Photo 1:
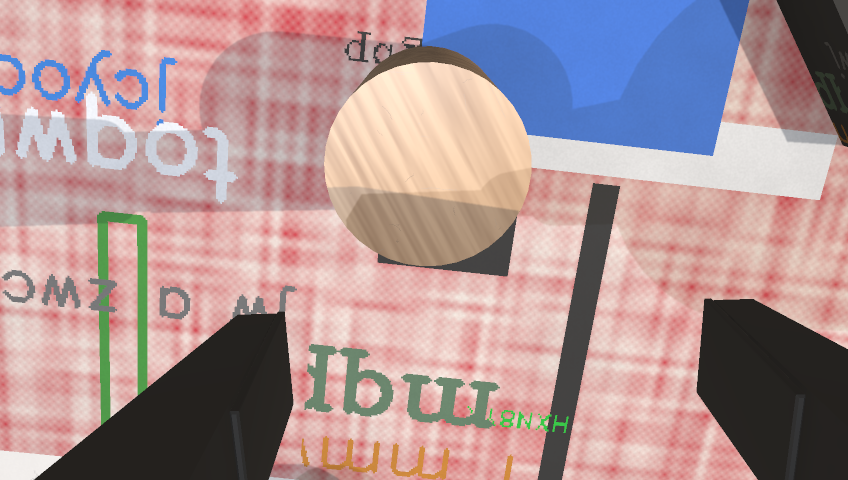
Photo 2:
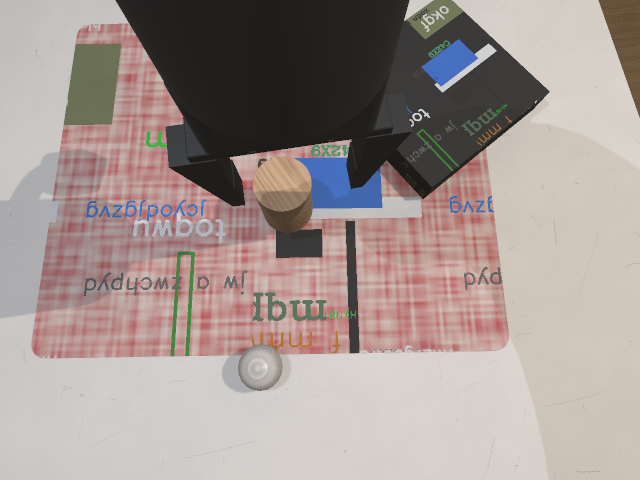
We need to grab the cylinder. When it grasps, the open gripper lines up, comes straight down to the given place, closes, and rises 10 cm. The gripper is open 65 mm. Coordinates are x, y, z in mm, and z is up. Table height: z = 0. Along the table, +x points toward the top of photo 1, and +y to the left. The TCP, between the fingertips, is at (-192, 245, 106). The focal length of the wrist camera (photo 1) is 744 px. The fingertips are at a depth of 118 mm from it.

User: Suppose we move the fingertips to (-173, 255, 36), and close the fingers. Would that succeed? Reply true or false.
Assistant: true

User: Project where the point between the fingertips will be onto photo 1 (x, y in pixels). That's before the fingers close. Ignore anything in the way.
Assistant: (428, 148)

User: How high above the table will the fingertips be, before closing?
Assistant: 36 mm
